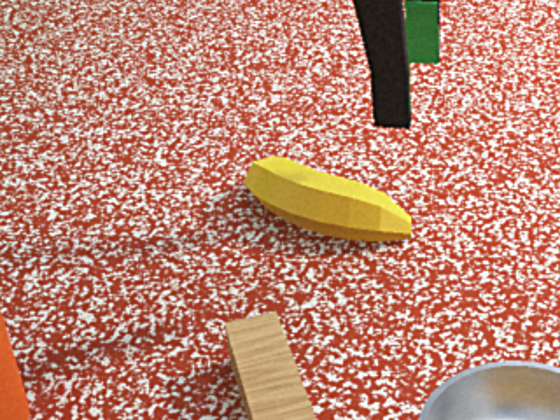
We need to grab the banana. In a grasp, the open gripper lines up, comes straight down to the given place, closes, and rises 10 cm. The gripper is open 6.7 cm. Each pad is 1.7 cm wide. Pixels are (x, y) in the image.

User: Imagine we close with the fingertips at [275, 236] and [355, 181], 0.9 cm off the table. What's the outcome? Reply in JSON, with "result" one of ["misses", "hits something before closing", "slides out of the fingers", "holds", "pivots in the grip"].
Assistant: {"result": "holds"}
